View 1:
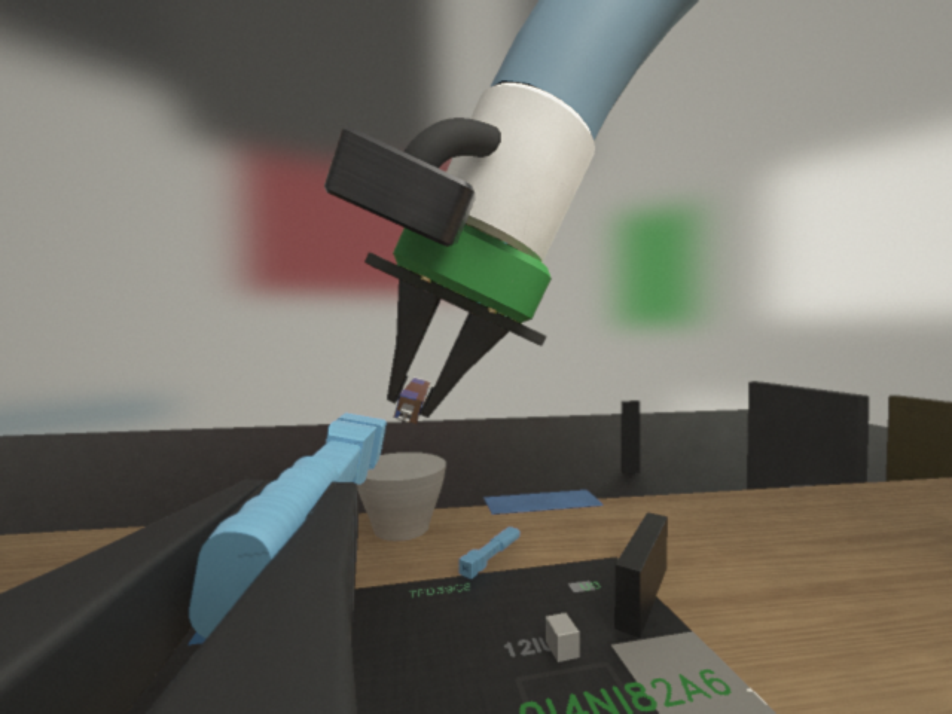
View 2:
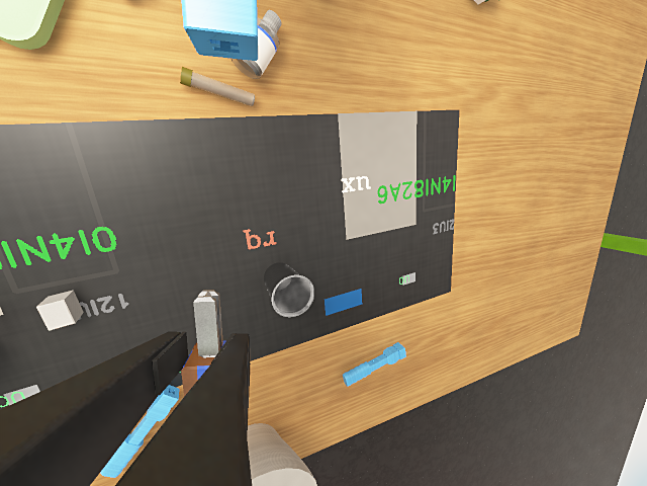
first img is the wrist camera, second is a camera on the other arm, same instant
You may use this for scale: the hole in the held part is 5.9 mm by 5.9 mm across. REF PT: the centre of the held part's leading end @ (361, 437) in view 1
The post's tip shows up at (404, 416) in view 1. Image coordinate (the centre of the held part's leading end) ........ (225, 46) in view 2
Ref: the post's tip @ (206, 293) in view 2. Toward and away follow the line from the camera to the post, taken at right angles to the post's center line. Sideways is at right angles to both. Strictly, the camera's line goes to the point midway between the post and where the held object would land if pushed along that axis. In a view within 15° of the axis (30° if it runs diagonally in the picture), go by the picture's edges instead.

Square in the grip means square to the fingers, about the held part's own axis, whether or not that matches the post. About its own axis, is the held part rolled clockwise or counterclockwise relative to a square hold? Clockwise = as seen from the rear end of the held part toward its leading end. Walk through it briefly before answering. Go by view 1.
Across its leading end, its midline runs from (339, 433) to (382, 440)
Square in the fingers, that would run from (339, 436) to (383, 437)
So it's rolled about 10° clockwise
So: clockwise
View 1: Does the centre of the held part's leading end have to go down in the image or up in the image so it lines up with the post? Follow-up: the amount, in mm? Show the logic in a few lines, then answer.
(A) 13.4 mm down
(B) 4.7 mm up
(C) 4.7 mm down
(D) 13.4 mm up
Leading end at (361, 437), post at (404, 416)
Gap along the axis ≈ 61.8 mm
Pushed straight on, it lands at (387, 406)
Its miss has a component of 9.5 px up in the image
Scale that way ≈ 2.03 px/mm
Offset = 9.5 / 2.03 = 4.7 mm
So: C
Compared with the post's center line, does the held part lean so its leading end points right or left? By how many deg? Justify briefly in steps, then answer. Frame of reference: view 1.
Leading end at (361, 437)
50 mm back along its center line: (314, 490)
If it were straight, that would be at (315, 490)
The difference has a component of 0.5 px left
At about 4.62 px/mm, that's 0.5 / 4.62 = 0.1 mm
Its rear end leans asin(0.1 / 50) = 0° that way
So: 0°
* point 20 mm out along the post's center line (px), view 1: (399, 424)
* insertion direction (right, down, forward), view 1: [-0.07, -0.05, 1.00]
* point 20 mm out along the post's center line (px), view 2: (200, 224)
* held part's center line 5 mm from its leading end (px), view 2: (224, 21)
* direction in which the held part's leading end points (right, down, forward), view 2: [-0.03, 0.97, 0.24]
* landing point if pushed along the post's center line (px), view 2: (238, 295)
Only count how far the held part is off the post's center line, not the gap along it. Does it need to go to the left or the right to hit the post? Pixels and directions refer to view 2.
left
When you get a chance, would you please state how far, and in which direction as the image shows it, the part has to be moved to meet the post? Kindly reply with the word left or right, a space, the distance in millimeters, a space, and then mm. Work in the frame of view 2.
left 8.5 mm
